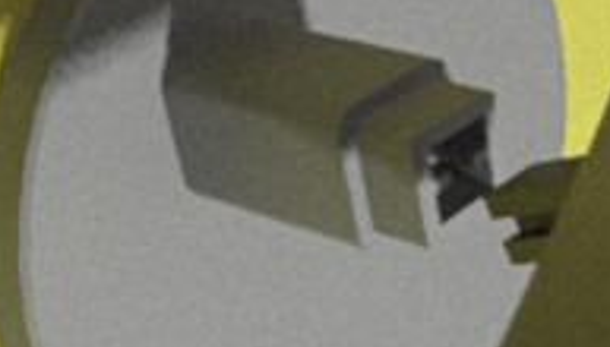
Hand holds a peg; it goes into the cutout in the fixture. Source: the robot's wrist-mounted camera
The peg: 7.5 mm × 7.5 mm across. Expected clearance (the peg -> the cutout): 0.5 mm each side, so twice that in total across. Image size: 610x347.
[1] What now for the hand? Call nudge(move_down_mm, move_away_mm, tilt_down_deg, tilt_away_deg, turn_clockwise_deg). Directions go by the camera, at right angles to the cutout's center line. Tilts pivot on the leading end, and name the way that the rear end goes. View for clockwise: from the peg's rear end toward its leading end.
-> nudge(-2.7, 0.2, 16, 13, -1)
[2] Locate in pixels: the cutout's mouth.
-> (461, 170)
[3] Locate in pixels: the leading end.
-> (520, 214)
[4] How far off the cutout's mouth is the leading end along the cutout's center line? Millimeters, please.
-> 8.8 mm
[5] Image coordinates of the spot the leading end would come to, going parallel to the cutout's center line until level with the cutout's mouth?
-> (453, 195)
